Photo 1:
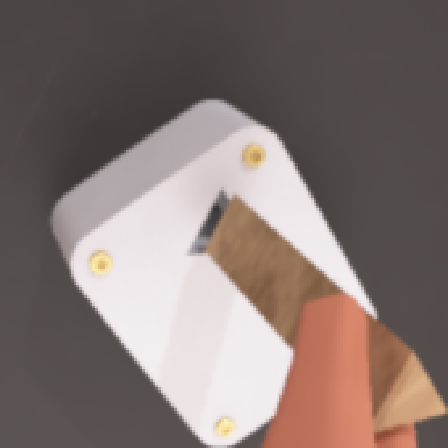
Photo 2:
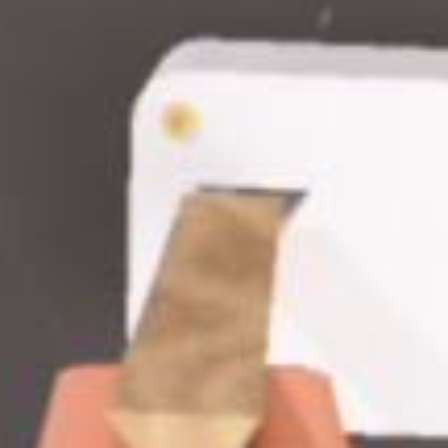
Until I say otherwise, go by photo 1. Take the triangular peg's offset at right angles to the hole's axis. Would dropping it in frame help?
Yes
